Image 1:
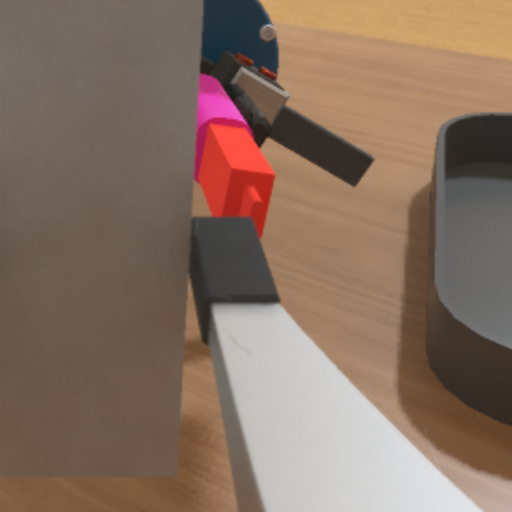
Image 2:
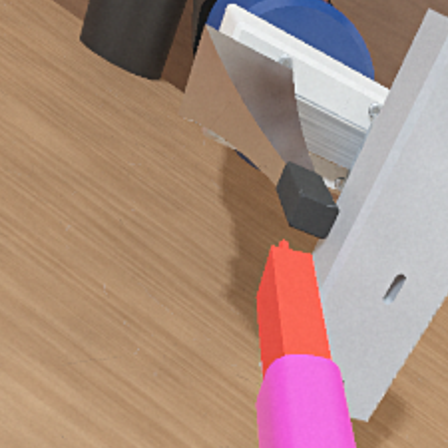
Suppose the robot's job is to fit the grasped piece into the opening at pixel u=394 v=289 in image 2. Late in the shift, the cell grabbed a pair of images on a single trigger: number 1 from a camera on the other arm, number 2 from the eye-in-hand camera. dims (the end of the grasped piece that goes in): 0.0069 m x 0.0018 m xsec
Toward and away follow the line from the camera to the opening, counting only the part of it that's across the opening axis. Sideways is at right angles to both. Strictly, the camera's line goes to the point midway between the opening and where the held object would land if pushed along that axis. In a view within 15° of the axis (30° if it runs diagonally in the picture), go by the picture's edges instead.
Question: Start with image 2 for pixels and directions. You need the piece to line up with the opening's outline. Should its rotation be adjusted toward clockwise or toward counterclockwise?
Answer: It should be adjusted toward clockwise.

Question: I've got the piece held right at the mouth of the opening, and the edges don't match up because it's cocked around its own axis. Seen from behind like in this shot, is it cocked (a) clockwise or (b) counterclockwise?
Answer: b

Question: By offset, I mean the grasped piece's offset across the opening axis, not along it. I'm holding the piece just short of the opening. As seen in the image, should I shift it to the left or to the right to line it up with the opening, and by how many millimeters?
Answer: To the right, 18.8 mm

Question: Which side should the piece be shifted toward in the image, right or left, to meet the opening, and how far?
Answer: Right, 18.8 mm

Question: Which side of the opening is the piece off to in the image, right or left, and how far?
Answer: Left, 18.8 mm

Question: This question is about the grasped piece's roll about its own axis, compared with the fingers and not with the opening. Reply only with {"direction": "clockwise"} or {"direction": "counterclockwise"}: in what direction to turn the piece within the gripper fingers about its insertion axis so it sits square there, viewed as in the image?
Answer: {"direction": "counterclockwise"}

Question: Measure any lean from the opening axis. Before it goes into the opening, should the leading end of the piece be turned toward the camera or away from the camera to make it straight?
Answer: away

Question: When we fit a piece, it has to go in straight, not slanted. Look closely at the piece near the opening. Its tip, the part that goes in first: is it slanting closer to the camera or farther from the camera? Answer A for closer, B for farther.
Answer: A

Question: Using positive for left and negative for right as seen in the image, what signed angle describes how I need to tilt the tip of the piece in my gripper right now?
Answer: 7°

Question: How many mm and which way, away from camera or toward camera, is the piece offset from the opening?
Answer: 20.8 mm toward the camera.

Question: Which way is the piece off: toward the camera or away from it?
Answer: Toward the camera, 20.8 mm.
